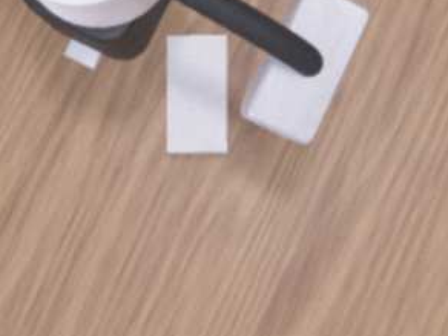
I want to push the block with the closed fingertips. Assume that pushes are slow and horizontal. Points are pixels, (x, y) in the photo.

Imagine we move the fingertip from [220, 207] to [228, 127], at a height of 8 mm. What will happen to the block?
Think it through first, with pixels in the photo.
In the photo, it goes mostly up.
The center of mass is at [198, 95].
The push's line passes right of the center of mass.
Pushing up, right of the center of mass, turns it counterclockwise.
Answer: It slides, and turns counterclockwise by about 15° (seen from above).
